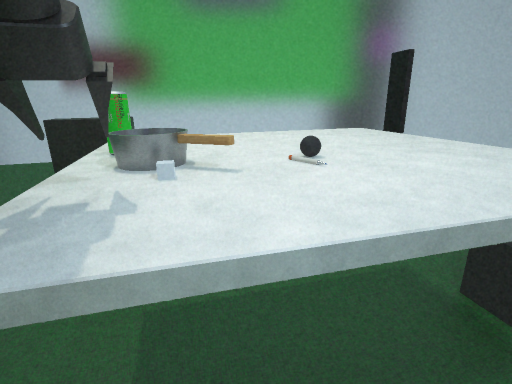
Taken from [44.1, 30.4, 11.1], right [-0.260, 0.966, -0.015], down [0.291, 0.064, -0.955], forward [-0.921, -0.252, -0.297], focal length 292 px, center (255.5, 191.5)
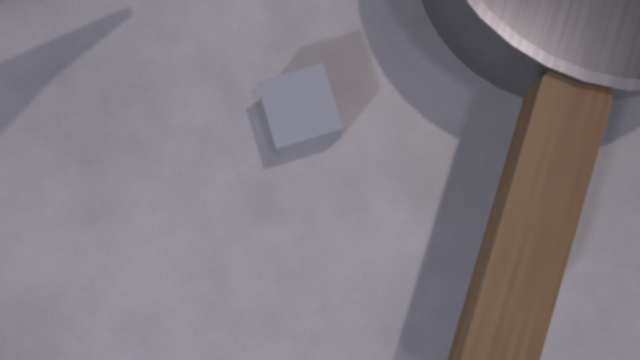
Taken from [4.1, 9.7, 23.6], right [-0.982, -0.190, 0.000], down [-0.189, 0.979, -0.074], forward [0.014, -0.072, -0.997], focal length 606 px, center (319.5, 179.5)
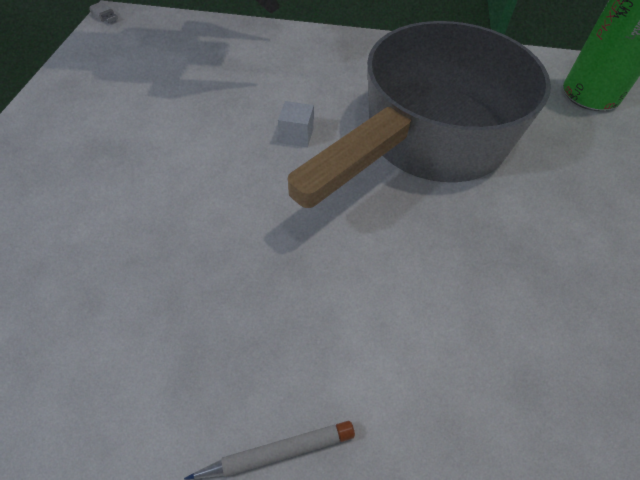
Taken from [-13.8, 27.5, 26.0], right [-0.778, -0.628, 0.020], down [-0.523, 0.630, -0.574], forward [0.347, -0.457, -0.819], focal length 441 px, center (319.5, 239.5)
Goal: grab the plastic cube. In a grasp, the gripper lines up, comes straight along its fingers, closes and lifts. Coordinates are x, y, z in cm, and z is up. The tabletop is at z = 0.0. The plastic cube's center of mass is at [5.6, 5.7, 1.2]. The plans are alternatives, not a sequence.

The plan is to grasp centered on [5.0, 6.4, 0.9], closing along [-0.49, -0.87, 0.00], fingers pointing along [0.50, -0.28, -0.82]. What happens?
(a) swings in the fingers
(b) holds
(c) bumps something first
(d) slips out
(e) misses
c

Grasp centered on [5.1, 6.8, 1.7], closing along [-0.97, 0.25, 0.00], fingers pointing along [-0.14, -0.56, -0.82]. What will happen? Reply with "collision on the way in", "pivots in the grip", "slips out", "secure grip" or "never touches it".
slips out

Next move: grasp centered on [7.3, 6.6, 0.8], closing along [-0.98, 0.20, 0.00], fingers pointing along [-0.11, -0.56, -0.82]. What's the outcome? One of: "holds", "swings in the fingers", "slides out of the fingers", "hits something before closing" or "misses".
slides out of the fingers

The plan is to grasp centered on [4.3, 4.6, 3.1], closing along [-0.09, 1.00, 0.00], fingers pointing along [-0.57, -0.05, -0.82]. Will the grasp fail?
Yes.

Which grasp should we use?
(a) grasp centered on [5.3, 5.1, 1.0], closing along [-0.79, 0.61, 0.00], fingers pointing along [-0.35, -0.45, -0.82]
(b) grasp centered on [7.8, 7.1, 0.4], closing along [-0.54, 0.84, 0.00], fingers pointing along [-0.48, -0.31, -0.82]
(a)

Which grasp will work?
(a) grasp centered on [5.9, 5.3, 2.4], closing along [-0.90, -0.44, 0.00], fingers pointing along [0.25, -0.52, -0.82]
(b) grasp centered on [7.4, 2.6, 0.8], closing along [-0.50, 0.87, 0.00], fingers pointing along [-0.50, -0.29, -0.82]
(a)
